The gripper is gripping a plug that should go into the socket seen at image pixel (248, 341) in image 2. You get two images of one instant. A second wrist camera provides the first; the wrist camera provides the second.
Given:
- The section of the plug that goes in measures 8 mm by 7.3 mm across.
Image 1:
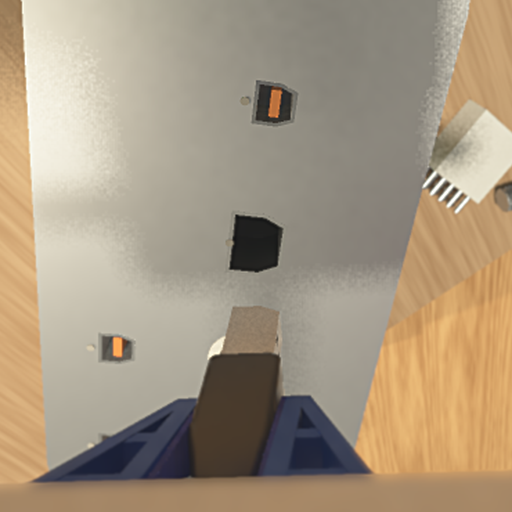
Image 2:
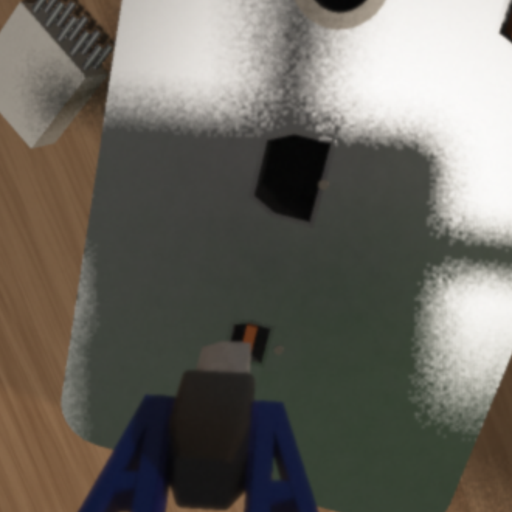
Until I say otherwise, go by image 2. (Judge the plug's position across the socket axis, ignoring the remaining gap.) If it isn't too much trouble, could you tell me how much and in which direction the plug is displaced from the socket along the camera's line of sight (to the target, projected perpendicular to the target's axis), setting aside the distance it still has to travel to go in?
20.1 mm toward the camera
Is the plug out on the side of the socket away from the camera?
No
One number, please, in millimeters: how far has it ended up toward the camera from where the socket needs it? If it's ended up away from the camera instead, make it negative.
+20.1 mm
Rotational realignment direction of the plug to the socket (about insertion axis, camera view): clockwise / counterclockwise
clockwise
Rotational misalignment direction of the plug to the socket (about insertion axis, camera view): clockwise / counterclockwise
counterclockwise
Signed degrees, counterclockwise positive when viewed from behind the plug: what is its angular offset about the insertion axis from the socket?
+12
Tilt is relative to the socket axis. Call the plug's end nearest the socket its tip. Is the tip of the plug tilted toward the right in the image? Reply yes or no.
no
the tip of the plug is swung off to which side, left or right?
left
